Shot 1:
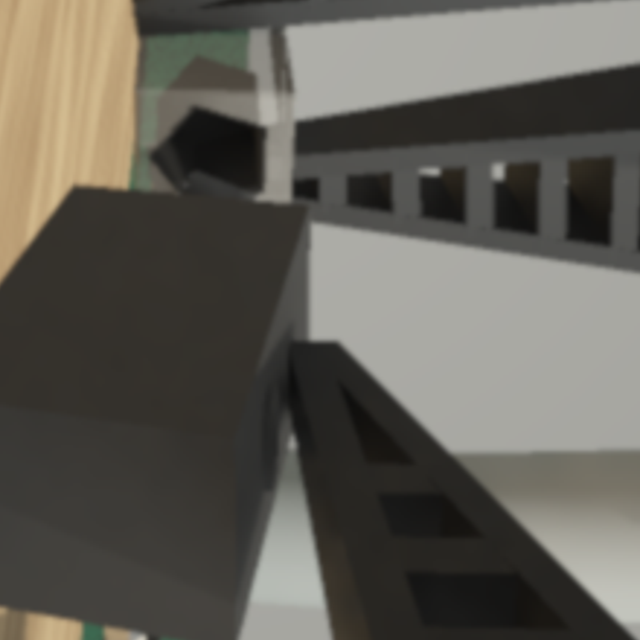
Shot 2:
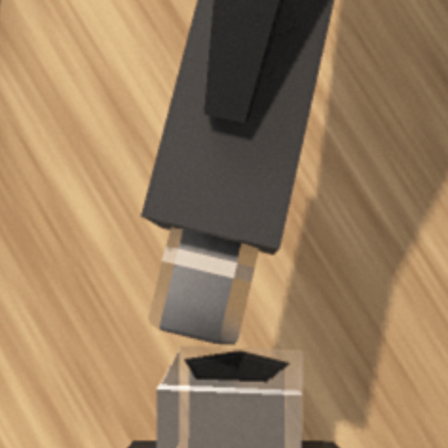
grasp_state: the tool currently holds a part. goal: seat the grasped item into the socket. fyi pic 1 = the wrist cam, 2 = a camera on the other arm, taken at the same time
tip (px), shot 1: (213, 221)
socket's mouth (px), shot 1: (213, 158)
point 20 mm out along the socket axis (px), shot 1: (215, 274)
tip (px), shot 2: (190, 334)
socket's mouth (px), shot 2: (235, 366)
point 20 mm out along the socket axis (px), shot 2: (236, 207)
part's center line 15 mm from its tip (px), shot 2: (218, 218)
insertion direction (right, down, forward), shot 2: [-0.01, 1.00, 0.02]
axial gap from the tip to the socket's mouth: 3.8 mm
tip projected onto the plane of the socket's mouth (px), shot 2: (190, 364)
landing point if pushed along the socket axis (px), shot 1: (213, 201)
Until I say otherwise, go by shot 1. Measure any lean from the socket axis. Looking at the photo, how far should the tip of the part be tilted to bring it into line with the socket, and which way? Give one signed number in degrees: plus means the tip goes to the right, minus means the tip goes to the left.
-11.4°
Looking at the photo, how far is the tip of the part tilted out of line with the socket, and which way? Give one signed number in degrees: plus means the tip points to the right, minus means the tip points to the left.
11.4°
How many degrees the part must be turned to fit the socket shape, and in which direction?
2.6° clockwise
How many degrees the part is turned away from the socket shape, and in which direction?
2.6° counterclockwise
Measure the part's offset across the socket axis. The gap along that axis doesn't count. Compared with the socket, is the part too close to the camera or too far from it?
Too far
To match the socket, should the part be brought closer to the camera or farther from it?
Closer
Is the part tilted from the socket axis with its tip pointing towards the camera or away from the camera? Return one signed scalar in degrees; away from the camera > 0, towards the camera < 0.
12.6
